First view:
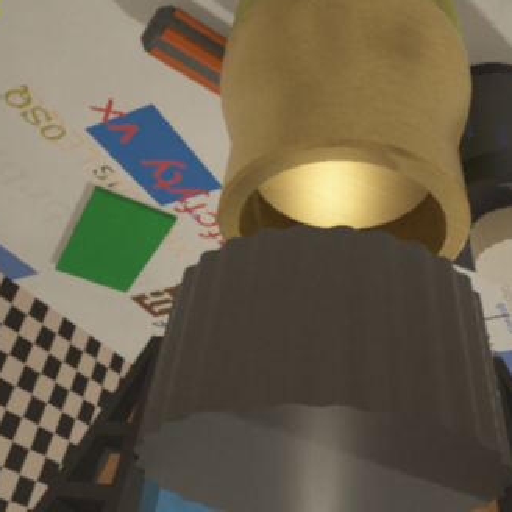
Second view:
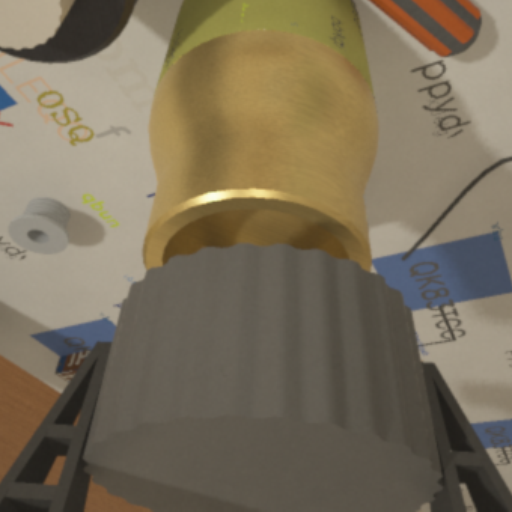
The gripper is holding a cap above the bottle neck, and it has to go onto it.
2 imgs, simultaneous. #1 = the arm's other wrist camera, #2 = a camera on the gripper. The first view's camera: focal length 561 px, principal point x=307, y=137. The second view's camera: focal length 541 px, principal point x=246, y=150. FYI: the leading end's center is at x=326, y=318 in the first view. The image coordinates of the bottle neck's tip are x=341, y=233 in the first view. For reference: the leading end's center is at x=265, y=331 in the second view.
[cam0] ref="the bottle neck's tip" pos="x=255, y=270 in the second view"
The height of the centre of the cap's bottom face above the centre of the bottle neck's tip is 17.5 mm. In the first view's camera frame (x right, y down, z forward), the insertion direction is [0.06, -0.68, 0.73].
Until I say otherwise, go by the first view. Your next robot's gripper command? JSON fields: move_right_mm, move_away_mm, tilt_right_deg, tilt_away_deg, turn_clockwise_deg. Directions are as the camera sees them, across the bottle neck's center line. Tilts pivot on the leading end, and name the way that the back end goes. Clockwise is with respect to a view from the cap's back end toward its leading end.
{"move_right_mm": 2.7, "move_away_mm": -4.1, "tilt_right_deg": 0, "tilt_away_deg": 0, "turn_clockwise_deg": 0}
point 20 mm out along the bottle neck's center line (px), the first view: x=340, y=319
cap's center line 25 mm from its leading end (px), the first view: x=321, y=457
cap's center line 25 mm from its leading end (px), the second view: x=260, y=464
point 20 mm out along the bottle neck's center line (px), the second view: x=251, y=351
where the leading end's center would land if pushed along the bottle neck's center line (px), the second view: x=267, y=260
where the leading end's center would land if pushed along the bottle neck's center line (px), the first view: x=328, y=245
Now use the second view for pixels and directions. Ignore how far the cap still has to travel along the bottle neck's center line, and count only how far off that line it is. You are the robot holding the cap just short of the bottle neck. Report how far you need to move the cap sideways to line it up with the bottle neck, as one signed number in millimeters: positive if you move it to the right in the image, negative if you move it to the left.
-3 mm
